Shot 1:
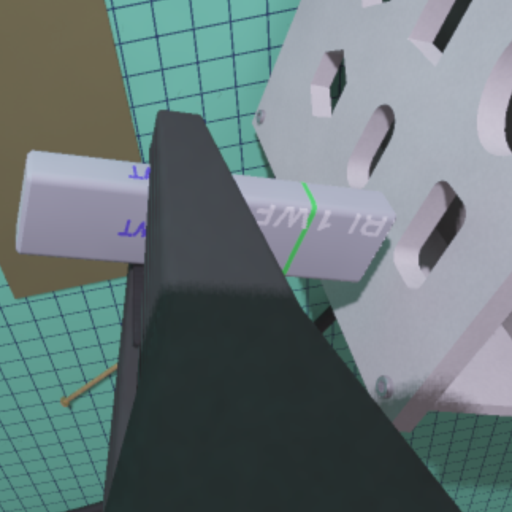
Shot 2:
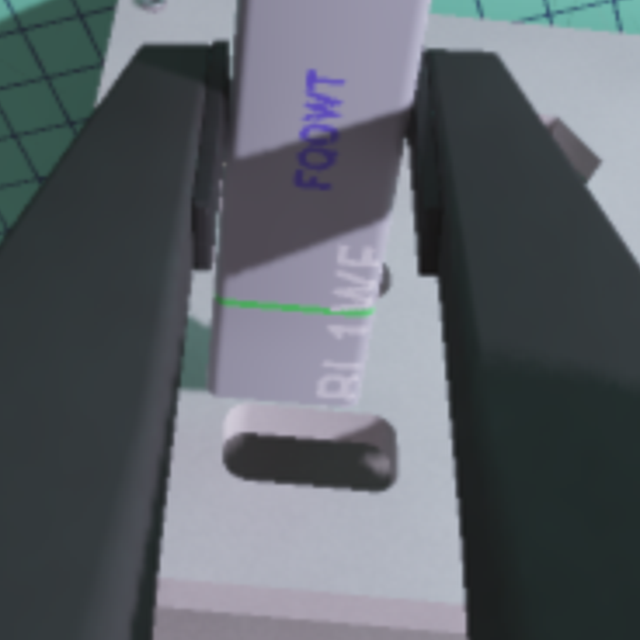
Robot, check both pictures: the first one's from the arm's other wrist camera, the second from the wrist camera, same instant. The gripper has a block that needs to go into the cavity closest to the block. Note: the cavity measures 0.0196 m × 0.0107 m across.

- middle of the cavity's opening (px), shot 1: (427, 236)
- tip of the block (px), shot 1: (371, 238)
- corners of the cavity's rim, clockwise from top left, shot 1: (441, 173), (471, 213), (413, 297), (389, 255)
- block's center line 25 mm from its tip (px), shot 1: (241, 224)
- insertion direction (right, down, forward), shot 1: [0.97, 0.13, 0.22]
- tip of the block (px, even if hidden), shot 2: (282, 378)
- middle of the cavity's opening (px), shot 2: (310, 446)
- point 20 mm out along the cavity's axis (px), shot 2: (332, 325)
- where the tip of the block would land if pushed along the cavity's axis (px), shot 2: (275, 424)
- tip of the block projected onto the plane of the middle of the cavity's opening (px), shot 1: (409, 242)
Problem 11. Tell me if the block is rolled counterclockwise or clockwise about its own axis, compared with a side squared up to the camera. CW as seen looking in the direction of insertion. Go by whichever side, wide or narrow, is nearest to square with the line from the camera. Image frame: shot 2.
counterclockwise
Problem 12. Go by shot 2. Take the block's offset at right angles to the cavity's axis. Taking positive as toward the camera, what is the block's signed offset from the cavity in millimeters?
-2 mm
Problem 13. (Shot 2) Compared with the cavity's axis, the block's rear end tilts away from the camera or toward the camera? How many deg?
toward, 1°
